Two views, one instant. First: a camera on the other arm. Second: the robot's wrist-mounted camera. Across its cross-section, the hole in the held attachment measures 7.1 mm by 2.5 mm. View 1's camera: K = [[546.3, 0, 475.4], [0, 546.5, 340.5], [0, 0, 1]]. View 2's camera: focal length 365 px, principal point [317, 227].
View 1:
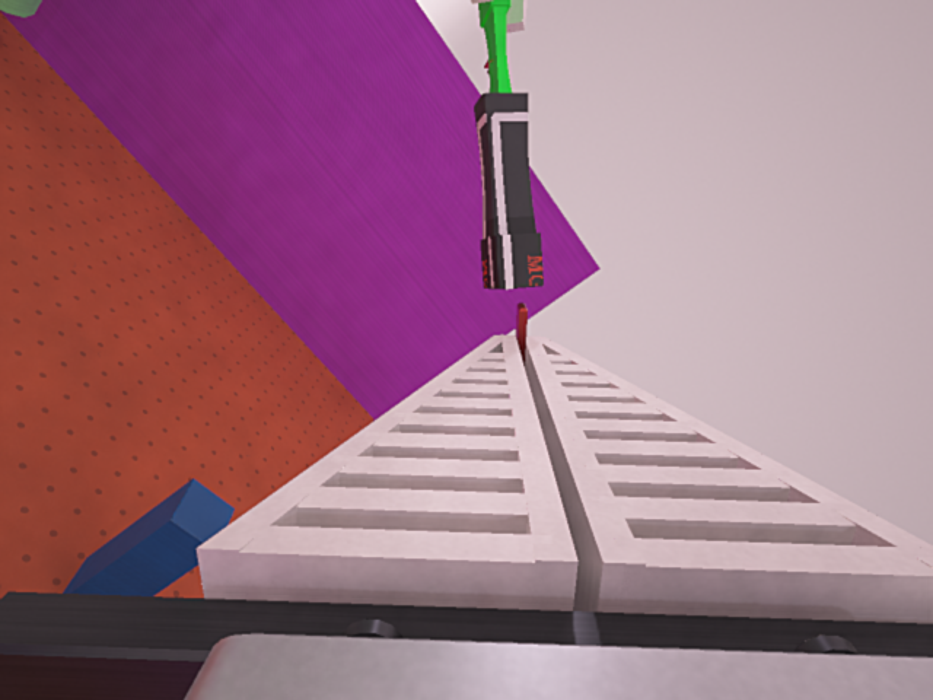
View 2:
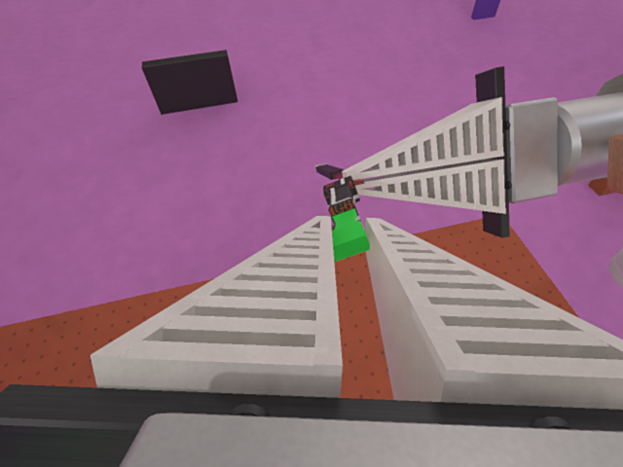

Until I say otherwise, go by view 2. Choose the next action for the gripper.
Tilt the held attachment's rear end 9 degrees right and 7 degrees up in the image, pivoting on its leading end. Twist it 12 degrees clockwise, as seen from its rear end. Move the held attachment 10.0 mm right and 3.5 mm up in the image. Then guide it straight on.
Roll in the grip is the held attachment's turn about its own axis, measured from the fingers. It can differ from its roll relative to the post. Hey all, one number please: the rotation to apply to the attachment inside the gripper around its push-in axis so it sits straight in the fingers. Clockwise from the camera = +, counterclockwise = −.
23°
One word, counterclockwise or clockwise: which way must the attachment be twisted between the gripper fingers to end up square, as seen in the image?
clockwise
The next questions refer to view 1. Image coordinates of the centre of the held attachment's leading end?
[512, 287]
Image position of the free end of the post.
[522, 305]
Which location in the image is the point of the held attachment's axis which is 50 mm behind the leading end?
[498, 72]
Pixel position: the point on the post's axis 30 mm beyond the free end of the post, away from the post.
[530, 167]
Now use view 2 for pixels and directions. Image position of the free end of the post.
[358, 183]
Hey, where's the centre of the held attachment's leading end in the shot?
[340, 190]
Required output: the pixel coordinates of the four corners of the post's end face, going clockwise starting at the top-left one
[353, 183], [363, 181], [363, 183], [353, 184]
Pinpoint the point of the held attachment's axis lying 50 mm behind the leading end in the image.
[345, 220]
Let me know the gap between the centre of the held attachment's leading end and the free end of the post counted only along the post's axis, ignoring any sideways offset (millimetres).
2.0 mm
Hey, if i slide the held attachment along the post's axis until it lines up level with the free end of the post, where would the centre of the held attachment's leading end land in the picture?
[339, 189]
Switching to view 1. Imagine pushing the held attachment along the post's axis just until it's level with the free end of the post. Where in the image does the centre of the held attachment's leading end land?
[511, 295]
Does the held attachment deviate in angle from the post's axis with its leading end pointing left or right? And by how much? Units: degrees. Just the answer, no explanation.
right, 7 degrees
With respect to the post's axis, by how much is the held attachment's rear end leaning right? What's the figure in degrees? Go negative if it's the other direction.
-7
